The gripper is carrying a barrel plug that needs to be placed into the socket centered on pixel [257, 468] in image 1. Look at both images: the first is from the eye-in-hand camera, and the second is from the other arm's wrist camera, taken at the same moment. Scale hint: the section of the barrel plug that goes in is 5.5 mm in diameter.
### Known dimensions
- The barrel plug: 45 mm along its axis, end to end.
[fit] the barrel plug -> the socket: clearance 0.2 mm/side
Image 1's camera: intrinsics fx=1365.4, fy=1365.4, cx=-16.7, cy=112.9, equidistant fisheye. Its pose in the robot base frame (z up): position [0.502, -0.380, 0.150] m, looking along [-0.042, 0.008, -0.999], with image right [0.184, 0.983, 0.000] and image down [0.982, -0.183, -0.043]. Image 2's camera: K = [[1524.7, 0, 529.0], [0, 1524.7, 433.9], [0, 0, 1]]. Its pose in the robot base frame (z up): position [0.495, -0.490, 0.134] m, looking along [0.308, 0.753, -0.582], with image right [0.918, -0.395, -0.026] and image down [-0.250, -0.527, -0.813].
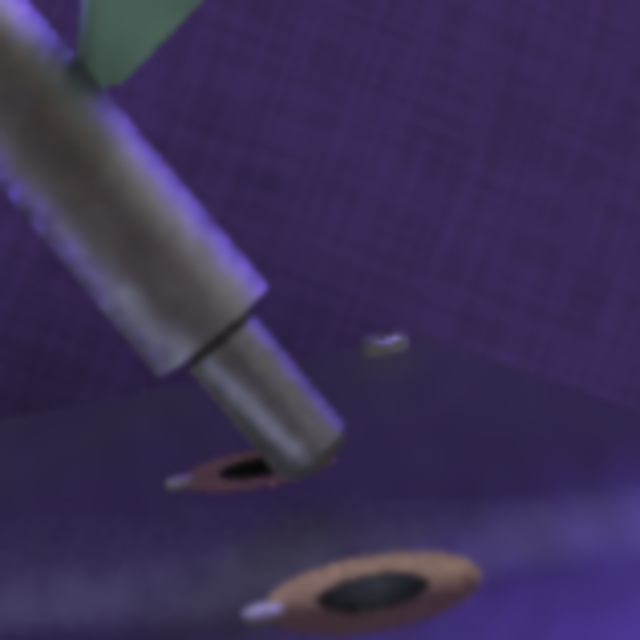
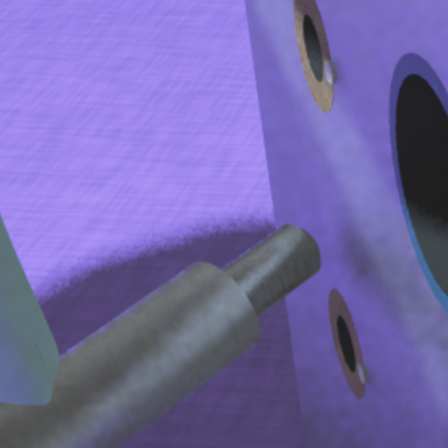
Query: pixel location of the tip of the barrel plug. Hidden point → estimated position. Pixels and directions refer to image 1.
(319, 459)

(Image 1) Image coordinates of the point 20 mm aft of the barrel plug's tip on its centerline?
(124, 224)

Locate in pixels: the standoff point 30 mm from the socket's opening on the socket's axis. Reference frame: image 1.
(184, 57)

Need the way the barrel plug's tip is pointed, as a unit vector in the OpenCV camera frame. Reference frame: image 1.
[0.63, 0.76, -0.16]

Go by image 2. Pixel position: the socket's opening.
(346, 343)

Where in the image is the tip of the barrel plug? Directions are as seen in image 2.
(305, 245)

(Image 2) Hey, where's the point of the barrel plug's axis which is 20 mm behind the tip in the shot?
(149, 358)

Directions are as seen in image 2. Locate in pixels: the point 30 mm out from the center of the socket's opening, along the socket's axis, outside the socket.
(37, 418)

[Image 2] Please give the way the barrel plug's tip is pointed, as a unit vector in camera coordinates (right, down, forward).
[0.60, -0.57, 0.56]

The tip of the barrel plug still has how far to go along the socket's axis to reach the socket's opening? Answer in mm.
2.3 mm

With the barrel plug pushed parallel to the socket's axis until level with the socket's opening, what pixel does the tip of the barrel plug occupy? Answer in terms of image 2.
(328, 240)

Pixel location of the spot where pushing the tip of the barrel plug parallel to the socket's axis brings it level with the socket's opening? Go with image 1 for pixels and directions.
(324, 493)

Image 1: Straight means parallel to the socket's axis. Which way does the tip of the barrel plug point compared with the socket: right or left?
Right

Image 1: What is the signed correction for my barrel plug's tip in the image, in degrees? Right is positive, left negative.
-30°

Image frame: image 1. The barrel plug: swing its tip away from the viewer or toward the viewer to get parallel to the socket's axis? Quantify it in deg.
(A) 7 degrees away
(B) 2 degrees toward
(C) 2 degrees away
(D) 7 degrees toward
C

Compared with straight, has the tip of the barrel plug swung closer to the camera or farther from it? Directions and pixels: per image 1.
closer

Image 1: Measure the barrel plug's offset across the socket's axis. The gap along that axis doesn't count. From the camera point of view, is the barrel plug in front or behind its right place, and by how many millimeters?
In front, 9.8 mm

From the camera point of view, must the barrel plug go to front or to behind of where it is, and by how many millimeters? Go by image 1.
To behind, 9.8 mm

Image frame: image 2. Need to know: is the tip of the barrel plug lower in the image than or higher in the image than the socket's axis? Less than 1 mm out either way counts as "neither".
higher

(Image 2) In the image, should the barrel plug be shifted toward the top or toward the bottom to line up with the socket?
Toward the bottom
